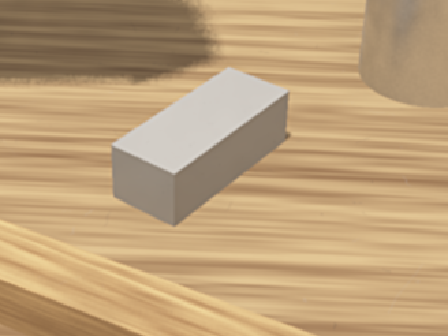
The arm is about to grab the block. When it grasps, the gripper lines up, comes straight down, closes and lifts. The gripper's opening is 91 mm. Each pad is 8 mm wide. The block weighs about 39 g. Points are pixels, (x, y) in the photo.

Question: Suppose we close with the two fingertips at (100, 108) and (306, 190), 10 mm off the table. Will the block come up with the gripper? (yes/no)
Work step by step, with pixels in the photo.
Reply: Way in: clear.
The fingers overlap it by 12 mm from their tips.
Width at the pads: 27 mm
Once gripped, the pads press on it head-on.
Weight: about 39 g
Center of mass: (203, 142), 2 mm horizontally from the middle of where it's gripped
The pads can hold that.
Answer: yes
